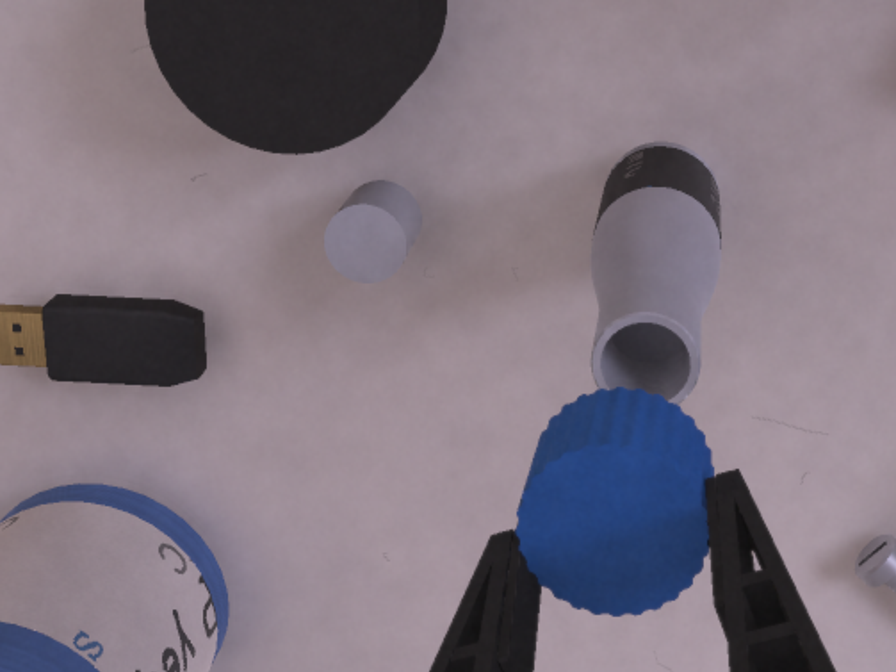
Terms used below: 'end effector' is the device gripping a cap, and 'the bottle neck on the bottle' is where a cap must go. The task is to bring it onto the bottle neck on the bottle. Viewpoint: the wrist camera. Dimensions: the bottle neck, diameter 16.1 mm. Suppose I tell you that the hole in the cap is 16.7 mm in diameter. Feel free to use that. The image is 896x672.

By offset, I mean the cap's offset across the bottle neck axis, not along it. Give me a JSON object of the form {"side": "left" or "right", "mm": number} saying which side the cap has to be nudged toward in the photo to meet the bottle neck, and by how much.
{"side": "right", "mm": 1.4}

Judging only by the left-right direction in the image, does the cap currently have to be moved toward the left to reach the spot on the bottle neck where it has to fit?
No

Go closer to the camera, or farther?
Farther.

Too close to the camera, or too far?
Too close.

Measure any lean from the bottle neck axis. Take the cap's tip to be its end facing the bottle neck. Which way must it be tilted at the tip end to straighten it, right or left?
left

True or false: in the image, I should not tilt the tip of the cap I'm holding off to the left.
False

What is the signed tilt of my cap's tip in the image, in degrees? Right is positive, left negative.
1.7°
